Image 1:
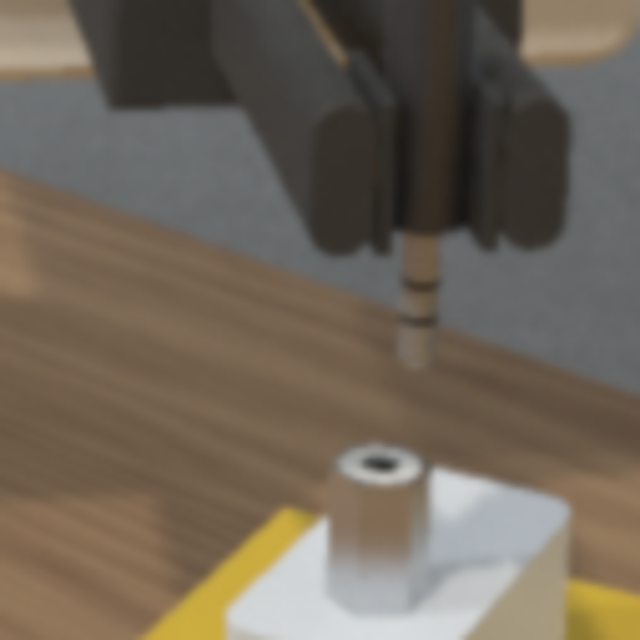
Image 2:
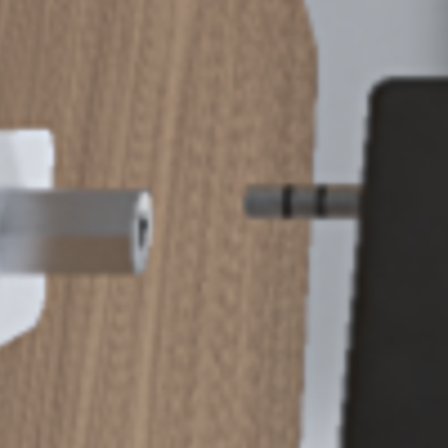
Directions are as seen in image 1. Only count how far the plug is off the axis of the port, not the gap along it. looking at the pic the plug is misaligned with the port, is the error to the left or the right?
to the right
